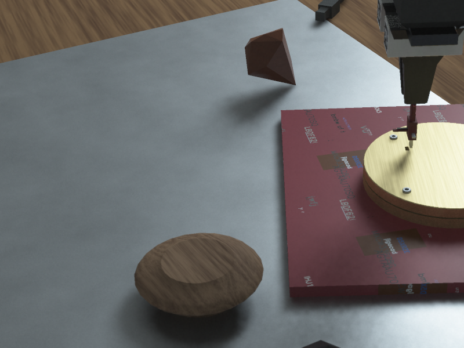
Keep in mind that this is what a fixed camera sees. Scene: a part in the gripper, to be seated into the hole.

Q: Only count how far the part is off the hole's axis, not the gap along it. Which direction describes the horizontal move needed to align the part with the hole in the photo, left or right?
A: Left

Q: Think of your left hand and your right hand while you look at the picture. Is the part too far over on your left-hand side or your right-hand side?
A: It's too far over on the right-hand side.
